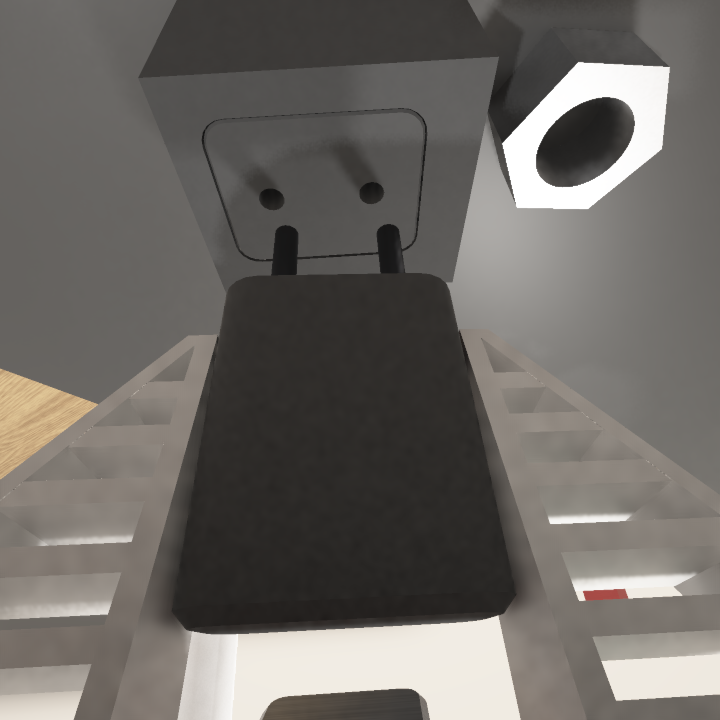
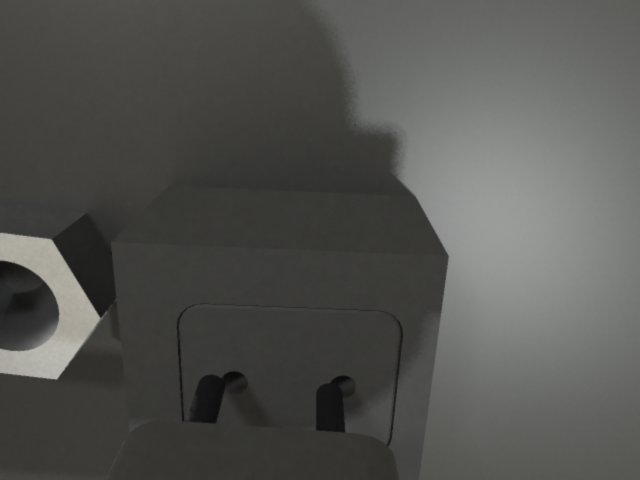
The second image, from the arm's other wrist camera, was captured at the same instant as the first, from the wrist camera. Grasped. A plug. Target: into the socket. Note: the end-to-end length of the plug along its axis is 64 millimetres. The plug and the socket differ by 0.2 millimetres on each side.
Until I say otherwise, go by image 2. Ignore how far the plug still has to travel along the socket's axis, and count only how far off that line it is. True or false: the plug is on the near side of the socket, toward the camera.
True
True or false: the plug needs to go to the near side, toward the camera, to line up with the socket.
False
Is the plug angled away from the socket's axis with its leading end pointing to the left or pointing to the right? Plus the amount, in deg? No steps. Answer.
left, 0.9°
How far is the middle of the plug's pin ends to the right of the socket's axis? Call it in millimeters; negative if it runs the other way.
-2.9
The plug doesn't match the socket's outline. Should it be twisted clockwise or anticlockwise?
anticlockwise
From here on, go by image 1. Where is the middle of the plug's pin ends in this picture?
(337, 232)
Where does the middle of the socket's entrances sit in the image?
(321, 196)
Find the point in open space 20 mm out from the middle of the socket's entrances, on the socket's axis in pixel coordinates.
(323, 271)
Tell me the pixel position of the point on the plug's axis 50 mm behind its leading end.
(344, 497)
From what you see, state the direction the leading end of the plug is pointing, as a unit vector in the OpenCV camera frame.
[-0.05, -0.82, 0.56]
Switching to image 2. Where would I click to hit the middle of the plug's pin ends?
(271, 388)
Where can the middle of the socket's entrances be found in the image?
(288, 384)
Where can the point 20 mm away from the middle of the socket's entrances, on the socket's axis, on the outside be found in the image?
(280, 469)
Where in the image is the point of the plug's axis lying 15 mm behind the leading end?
(262, 454)
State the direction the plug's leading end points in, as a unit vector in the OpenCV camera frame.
[-0.01, -0.35, 0.93]
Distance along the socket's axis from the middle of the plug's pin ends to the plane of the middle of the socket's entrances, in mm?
6.2 mm
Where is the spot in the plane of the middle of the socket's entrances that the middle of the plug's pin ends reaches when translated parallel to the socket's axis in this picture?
(274, 366)
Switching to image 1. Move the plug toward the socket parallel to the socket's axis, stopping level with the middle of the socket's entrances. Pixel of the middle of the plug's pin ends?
(336, 211)
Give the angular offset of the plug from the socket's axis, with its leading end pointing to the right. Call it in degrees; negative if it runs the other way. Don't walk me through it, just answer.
+0.9
